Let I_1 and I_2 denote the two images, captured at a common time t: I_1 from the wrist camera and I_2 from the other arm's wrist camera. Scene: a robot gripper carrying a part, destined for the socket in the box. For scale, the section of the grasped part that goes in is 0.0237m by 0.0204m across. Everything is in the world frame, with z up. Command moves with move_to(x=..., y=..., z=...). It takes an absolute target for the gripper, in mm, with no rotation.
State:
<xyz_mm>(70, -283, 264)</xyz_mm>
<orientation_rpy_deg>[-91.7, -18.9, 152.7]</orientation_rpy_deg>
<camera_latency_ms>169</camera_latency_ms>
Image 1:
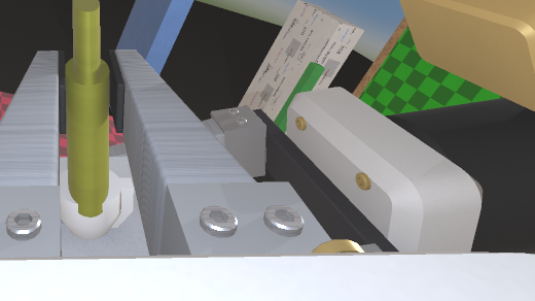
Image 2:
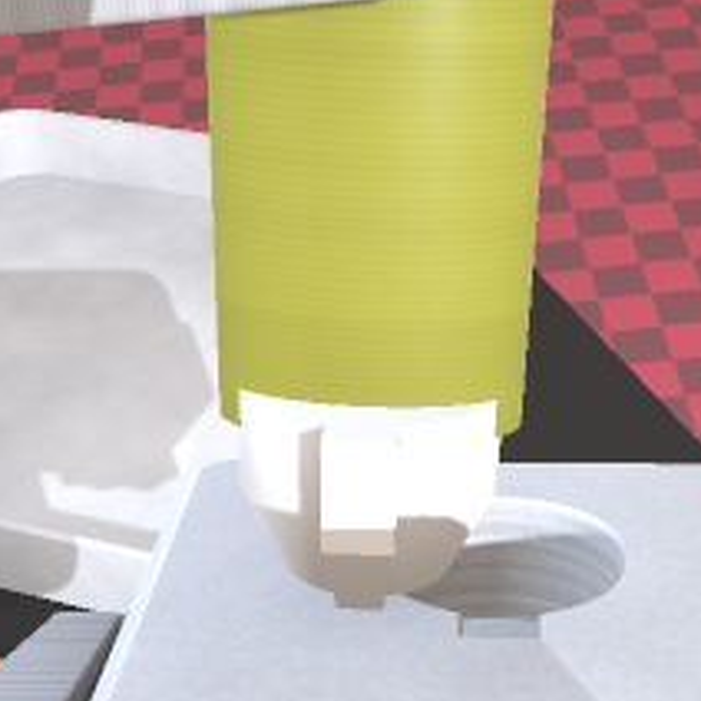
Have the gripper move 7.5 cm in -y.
move_to(x=70, y=-358, z=264)
